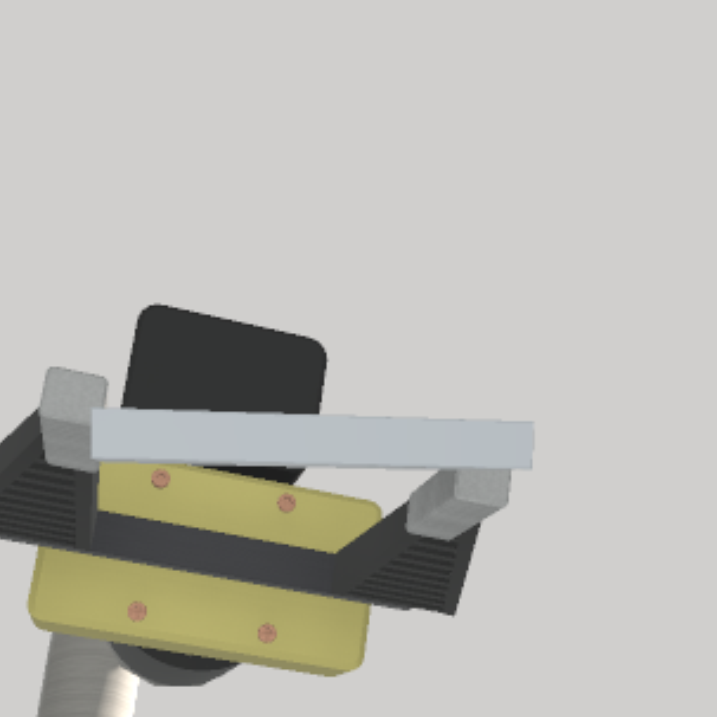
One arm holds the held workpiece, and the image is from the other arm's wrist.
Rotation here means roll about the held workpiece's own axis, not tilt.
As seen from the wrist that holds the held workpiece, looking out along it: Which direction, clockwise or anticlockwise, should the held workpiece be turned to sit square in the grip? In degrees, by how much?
10 degrees anticlockwise
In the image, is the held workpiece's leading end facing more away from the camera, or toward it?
Toward
